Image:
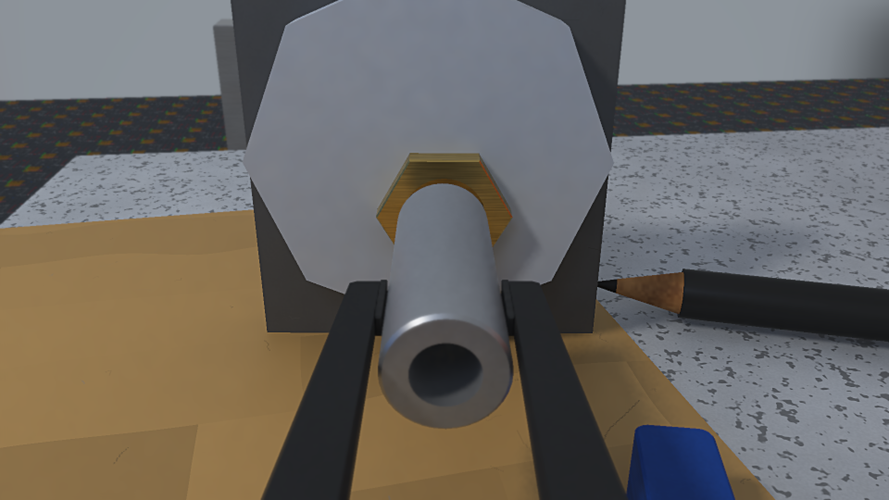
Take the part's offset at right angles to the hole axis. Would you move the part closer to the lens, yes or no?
No
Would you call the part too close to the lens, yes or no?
Yes
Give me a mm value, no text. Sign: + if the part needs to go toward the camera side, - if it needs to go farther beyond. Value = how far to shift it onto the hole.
-6.4
